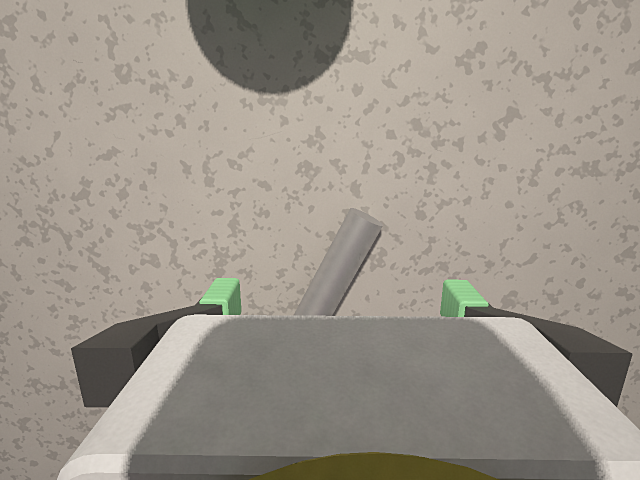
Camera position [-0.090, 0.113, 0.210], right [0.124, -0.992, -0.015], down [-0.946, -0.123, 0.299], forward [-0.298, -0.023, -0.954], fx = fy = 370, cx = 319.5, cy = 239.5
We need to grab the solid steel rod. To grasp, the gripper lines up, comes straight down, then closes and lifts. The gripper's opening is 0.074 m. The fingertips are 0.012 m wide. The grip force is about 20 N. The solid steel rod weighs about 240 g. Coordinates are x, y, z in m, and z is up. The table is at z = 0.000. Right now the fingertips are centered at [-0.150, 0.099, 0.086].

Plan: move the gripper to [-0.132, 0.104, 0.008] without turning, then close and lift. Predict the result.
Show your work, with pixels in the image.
Open fingertips: [264, 203] and [397, 204]
Their height above the table: 0.008 m
Way in: clear.
The fingers overlap it by 0.012 m from their tips.
They only catch its edge, so the first finger pushes it aside.
Answer: A finger catches its edge, and pushes it aside.

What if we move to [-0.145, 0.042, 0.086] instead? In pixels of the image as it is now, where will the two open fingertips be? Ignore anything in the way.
[396, 300] and [598, 302]

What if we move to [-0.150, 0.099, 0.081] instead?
[243, 290] and [437, 292]

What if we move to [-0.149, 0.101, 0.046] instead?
[256, 255] and [413, 256]

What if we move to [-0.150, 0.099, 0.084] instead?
[241, 294] and [440, 295]
